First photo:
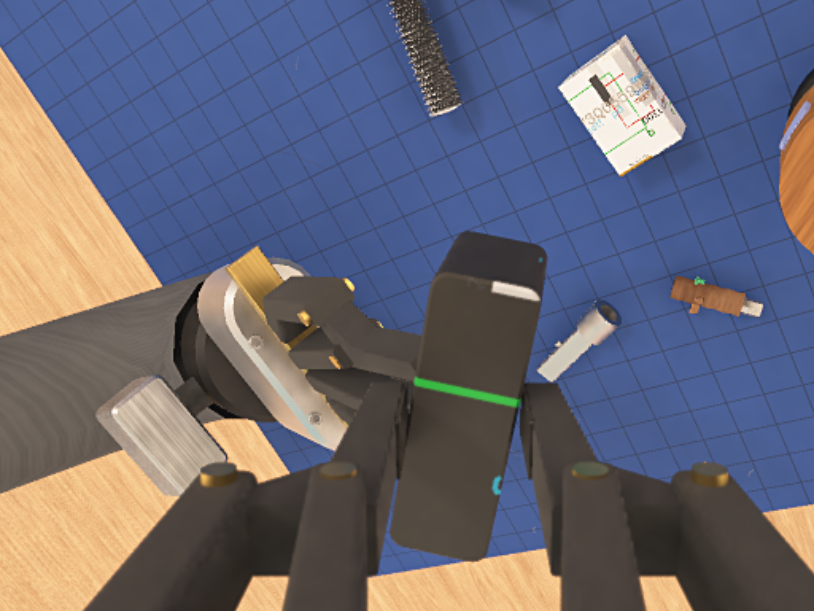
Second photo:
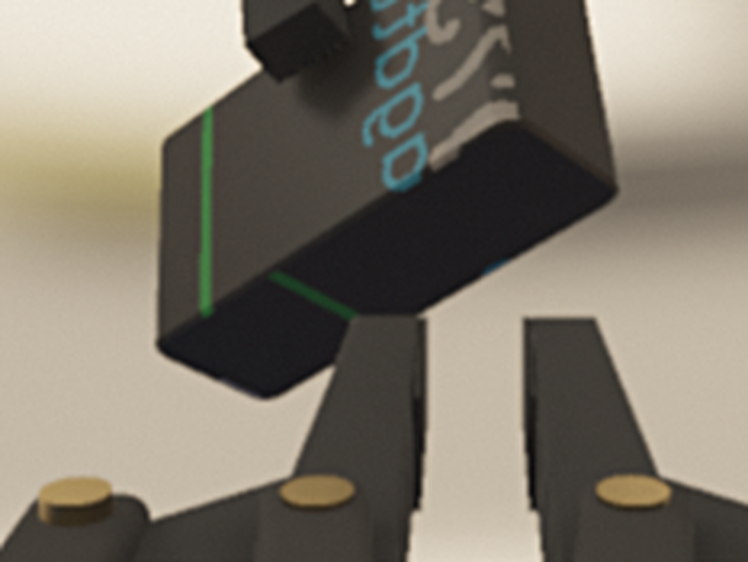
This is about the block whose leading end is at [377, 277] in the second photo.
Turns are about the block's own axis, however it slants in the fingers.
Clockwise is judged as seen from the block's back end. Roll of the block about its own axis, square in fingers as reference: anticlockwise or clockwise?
clockwise

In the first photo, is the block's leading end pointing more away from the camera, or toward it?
away
